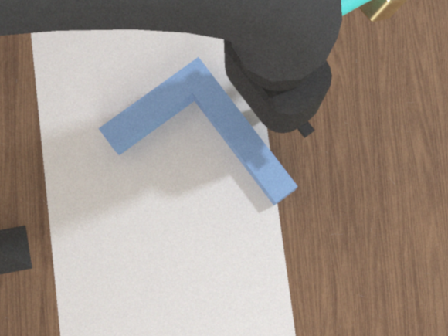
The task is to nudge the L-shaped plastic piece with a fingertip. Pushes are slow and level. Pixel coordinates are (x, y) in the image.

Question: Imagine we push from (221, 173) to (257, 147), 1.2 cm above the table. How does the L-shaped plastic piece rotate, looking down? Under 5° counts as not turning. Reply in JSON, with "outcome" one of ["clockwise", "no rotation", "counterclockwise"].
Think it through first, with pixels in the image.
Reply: In the image, it goes mostly right.
The center of mass is at (203, 125).
The push's line passes below the center of mass.
Pushing right, below the center of mass, turns it counterclockwise.
Answer: {"outcome": "counterclockwise"}
